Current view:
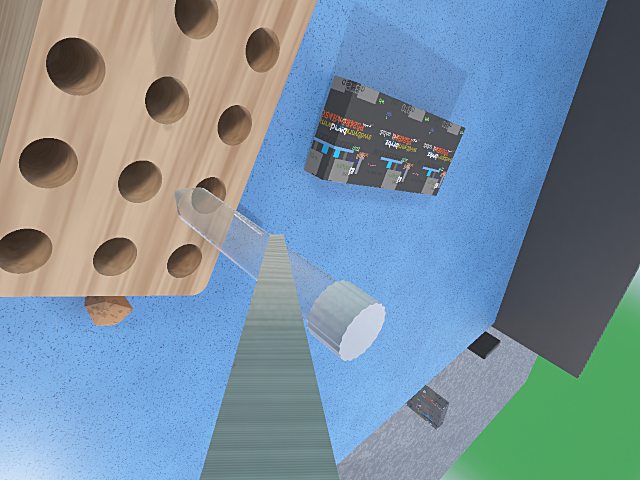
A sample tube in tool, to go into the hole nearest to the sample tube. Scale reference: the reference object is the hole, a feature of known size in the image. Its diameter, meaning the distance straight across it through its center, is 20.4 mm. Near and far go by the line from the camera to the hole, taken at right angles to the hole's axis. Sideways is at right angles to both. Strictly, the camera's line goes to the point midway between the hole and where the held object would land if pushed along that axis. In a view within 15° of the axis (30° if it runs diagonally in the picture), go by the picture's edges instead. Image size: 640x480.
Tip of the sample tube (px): x=178, y=192
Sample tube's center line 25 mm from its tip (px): x=207, y=214

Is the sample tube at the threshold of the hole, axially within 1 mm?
No
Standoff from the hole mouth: 11.6 mm
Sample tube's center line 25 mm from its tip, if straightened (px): x=207, y=214
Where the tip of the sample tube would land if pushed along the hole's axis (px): x=165, y=183

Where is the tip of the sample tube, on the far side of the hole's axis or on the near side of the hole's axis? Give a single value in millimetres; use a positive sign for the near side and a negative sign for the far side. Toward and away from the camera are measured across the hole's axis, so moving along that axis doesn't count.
-10.2

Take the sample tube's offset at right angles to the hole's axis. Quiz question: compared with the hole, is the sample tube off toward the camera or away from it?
Away from it

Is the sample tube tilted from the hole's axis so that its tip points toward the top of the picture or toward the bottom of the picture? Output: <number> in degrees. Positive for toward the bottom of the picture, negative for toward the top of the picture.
0
